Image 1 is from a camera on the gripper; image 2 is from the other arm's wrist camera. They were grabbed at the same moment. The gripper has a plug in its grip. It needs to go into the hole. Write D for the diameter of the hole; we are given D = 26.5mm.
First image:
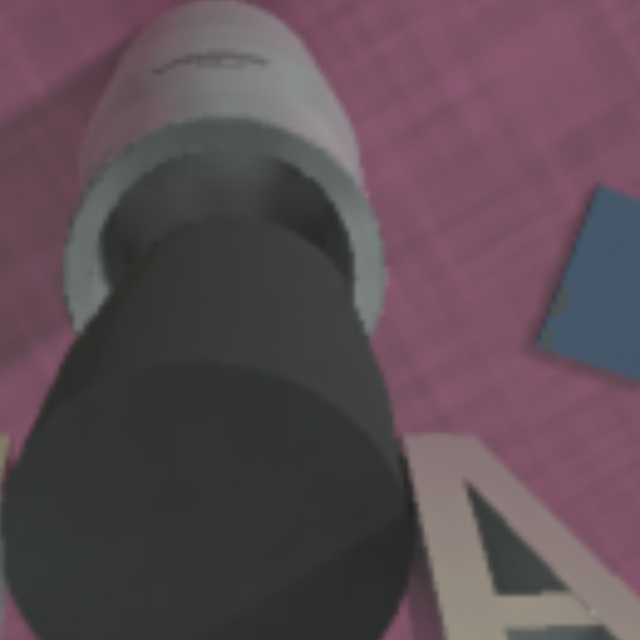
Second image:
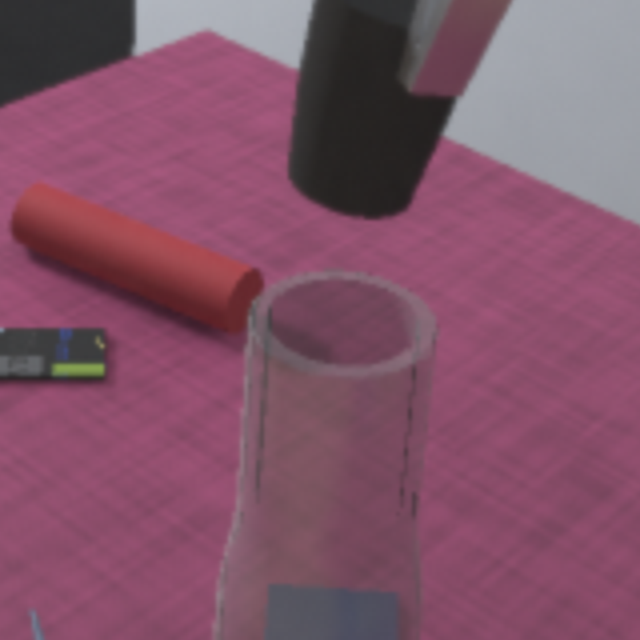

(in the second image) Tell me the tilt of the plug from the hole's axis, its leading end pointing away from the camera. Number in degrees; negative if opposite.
+0.4
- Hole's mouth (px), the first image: [224, 276]
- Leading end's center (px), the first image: [233, 335]
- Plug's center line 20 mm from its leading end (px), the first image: [218, 441]
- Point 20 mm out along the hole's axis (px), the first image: [226, 325]
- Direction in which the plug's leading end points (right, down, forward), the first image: [0.07, -0.28, 0.96]
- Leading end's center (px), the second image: [349, 183]
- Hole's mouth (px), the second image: [343, 320]
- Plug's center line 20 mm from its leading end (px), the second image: [378, 78]
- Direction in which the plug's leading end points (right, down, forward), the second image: [-0.24, 0.91, 0.34]
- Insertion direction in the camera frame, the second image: [-0.07, 0.94, 0.33]
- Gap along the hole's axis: 26.6 mm
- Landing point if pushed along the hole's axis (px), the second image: [338, 319]
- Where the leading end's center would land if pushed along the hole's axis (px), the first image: [229, 269]

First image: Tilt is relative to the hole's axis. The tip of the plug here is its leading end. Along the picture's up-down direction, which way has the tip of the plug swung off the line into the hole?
Upward

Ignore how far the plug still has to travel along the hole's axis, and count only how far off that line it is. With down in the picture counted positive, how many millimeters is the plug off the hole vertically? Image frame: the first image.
-0.8 mm

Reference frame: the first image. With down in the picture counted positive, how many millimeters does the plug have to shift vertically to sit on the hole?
0.8 mm
